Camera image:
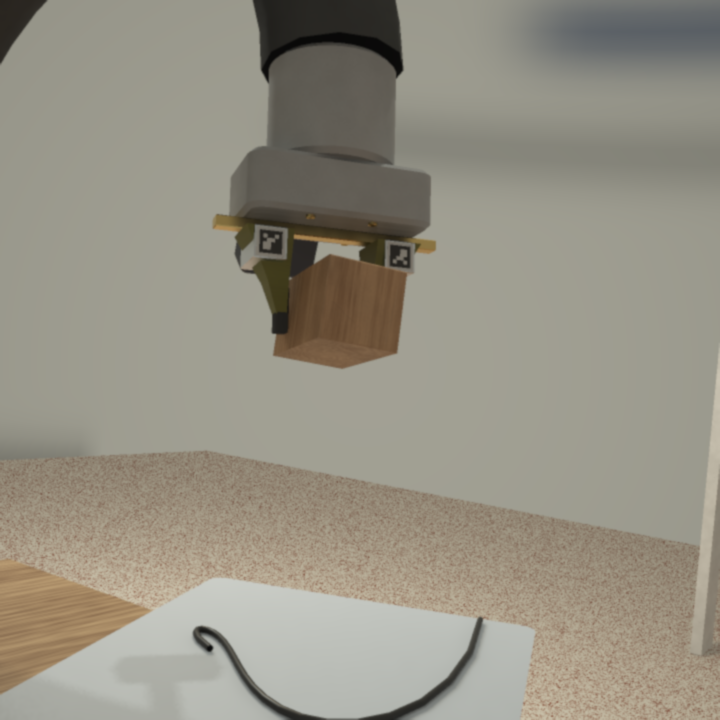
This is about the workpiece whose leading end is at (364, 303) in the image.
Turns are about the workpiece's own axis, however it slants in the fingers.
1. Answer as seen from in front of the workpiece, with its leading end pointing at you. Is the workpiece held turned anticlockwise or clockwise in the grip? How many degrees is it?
clockwise, 7°

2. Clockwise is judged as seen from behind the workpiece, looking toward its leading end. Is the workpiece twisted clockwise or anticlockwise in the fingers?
anticlockwise

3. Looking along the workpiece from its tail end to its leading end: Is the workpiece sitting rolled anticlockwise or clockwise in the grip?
anticlockwise

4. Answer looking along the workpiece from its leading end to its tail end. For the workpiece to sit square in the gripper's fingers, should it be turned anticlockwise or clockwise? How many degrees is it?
anticlockwise, 7°
